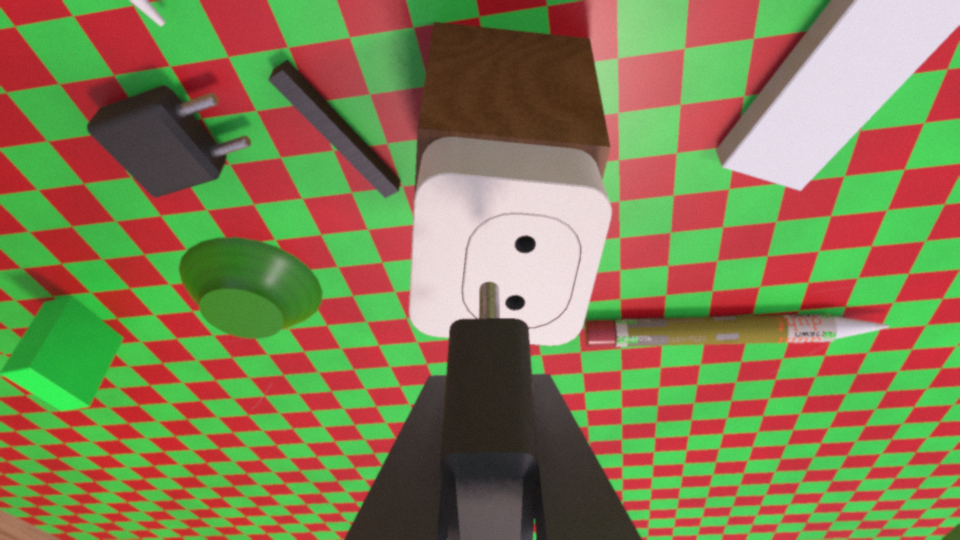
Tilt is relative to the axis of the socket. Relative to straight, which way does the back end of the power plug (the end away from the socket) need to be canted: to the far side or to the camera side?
Camera side
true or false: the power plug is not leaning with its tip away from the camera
true
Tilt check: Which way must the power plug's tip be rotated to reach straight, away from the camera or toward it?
The tip must be rotated 4.5° away from the camera.
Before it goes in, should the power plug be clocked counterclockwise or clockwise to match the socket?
clockwise
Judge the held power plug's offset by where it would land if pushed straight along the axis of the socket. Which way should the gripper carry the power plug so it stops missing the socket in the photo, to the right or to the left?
It should carry it to the right.
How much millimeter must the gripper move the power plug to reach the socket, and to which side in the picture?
8.0 mm to the right
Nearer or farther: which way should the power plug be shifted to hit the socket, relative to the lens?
Farther
